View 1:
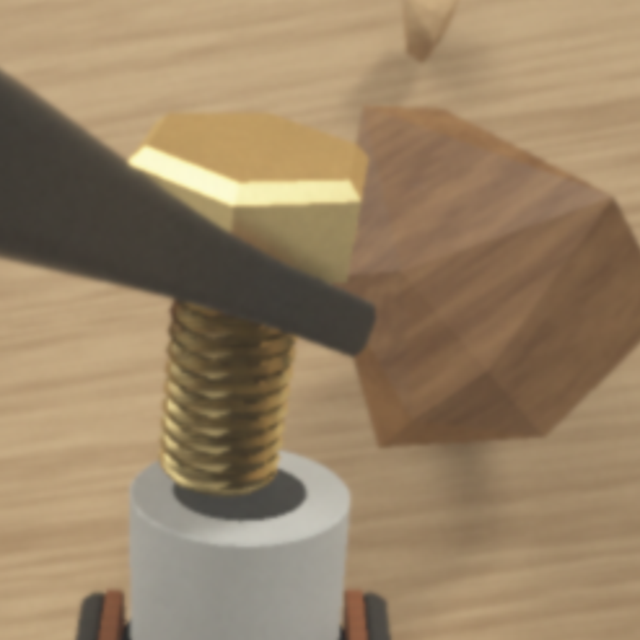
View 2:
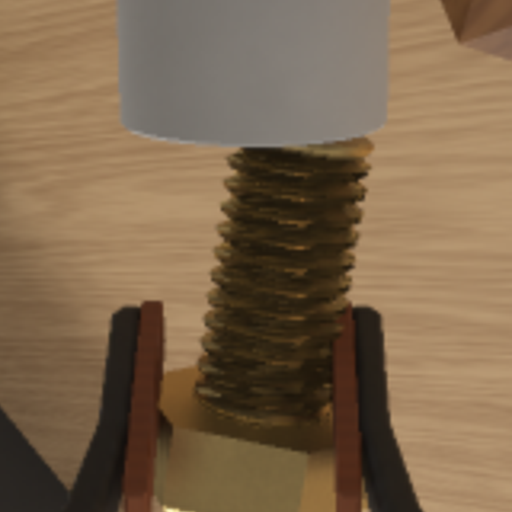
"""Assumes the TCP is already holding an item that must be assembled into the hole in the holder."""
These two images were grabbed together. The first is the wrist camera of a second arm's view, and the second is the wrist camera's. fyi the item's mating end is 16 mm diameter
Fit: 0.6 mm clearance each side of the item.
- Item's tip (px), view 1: (218, 465)
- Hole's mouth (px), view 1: (239, 490)
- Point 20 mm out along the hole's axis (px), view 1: (244, 339)
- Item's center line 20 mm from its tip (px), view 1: (234, 325)
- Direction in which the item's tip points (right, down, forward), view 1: [-0.12, 0.79, 0.60]
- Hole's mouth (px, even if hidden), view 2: (253, 121)
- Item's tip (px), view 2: (303, 131)
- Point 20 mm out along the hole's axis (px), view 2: (254, 301)
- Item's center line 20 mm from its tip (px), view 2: (276, 309)
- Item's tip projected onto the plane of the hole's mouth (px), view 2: (304, 119)
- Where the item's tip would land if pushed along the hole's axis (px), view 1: (217, 474)
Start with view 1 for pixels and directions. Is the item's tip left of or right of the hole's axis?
Left
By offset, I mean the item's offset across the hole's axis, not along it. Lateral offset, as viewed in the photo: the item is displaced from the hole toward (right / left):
Left
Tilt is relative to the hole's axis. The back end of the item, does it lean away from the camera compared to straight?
No
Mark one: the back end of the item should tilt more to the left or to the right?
left
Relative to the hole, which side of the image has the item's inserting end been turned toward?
Left
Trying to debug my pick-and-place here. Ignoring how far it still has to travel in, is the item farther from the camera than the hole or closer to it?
Farther
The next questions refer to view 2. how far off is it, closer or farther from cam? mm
farther, 1.0 mm
